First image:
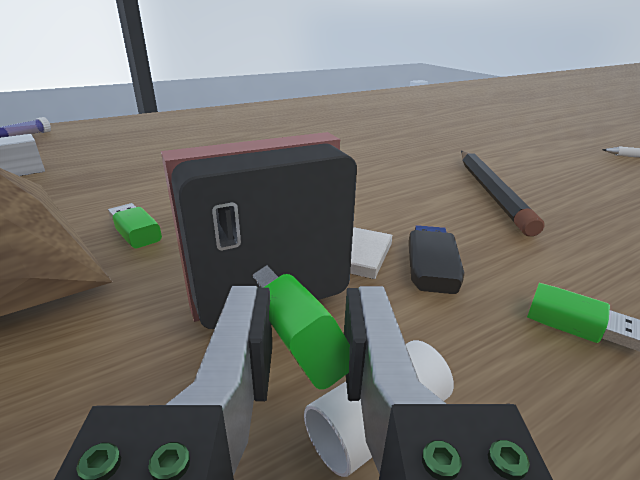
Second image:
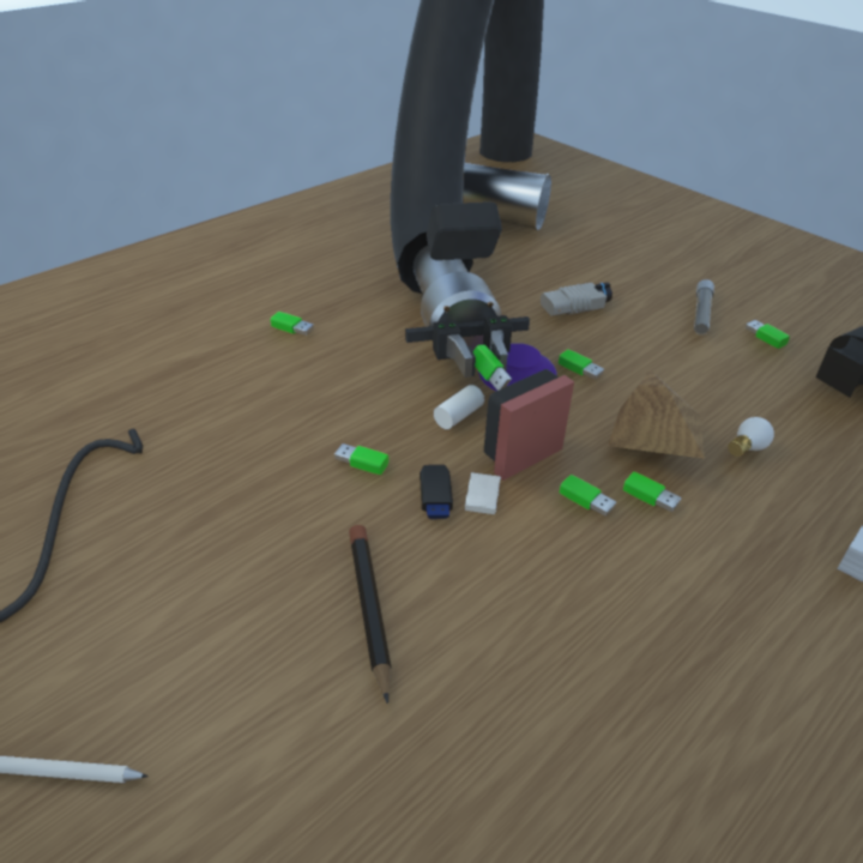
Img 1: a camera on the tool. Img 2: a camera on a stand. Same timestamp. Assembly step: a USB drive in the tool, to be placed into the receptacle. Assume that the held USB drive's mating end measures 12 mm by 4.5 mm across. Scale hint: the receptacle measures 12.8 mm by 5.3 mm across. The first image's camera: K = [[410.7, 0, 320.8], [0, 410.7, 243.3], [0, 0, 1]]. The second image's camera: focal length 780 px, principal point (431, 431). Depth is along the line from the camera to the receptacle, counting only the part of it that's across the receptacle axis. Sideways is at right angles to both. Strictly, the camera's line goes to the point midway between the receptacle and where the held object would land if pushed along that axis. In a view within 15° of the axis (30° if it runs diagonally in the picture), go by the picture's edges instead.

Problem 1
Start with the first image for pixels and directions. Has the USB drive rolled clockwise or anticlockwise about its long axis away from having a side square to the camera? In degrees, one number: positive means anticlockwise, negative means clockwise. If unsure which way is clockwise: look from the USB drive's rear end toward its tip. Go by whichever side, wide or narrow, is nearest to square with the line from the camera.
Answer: -6

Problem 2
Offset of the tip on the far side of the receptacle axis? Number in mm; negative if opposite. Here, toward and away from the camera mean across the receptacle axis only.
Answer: 8.3

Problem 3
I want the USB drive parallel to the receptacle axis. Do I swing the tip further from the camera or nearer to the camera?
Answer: Nearer

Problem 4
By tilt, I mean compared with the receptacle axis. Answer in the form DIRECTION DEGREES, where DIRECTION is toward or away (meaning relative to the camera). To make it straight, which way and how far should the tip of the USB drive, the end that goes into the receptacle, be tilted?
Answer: toward 14

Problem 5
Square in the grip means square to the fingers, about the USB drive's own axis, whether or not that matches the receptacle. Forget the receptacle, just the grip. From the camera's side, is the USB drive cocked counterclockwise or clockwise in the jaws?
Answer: counterclockwise

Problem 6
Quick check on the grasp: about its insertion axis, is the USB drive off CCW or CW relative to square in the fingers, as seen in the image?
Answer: CCW

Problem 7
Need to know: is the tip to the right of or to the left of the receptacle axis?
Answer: Right

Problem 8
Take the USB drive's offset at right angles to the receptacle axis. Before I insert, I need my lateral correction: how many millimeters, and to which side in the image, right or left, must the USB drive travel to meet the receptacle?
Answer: 1.7 mm, left

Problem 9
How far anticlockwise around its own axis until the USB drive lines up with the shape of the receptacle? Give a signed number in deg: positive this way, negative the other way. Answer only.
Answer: -23
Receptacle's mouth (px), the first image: (227, 226)
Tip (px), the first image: (271, 287)
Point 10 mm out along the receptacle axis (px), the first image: (236, 243)
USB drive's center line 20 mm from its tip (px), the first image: (297, 319)
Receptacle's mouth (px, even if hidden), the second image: (534, 391)
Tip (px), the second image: (505, 385)
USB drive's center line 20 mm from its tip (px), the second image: (488, 366)
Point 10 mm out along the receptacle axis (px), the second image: (524, 384)
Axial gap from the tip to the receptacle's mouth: 23.7 mm
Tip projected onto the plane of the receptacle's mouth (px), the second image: (527, 402)
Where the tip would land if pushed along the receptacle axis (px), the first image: (244, 244)

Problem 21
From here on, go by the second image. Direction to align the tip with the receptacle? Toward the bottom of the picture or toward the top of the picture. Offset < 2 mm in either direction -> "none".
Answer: Up

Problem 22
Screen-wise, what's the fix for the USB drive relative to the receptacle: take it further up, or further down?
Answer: Take it further up on the screen.
